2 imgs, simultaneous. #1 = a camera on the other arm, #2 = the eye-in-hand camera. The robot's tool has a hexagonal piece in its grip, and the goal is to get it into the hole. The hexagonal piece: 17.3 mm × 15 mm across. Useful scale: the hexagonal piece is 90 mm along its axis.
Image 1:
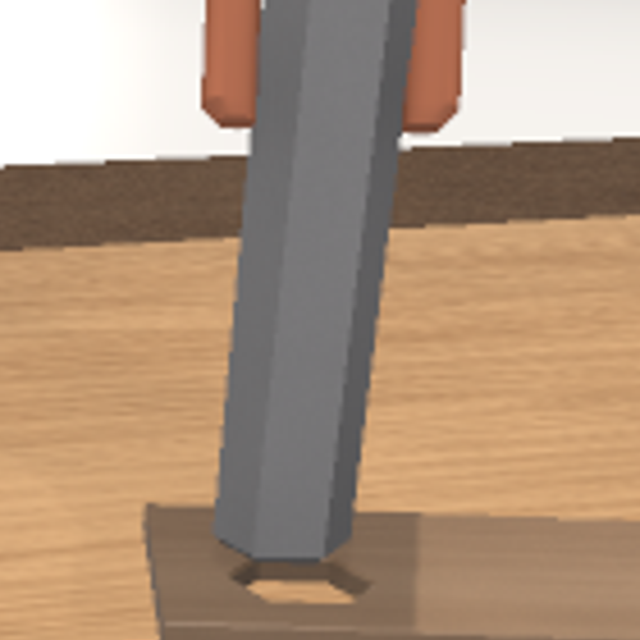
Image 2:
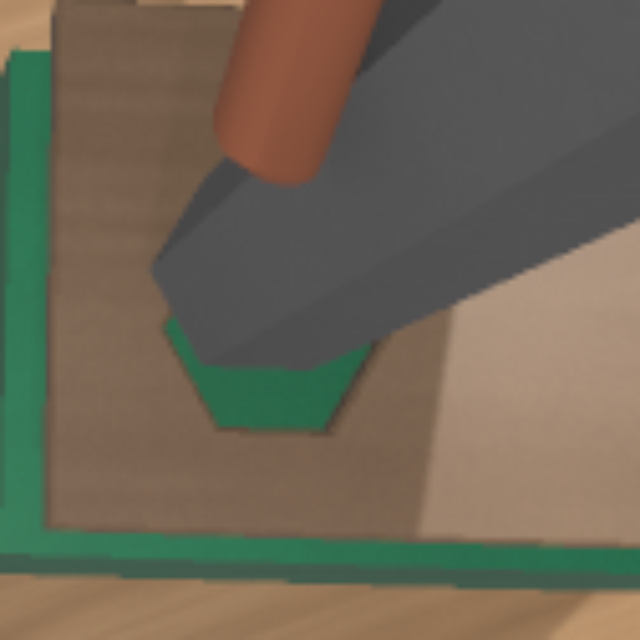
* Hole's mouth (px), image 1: [301, 578]
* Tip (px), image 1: [280, 545]
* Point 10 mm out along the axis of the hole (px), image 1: [310, 501]
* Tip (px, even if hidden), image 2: [253, 276]
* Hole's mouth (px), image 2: [276, 331]
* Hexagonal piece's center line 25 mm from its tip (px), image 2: [339, 215]
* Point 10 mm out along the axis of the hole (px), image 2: [308, 313]
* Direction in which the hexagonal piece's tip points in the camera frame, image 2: [-0.08, 0.15, 0.99]
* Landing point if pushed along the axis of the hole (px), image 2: [245, 282]
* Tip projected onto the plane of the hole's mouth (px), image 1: [278, 566]
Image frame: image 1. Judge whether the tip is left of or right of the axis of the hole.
Left
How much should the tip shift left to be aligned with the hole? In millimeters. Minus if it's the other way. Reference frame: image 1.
-3.1
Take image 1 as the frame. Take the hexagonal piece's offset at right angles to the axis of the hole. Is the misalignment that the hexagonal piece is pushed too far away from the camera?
Yes
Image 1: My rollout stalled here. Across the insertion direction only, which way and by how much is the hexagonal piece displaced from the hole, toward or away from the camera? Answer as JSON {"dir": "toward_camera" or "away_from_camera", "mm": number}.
{"dir": "away_from_camera", "mm": 3.5}
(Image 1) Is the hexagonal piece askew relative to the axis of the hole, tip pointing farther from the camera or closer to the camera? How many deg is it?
0°
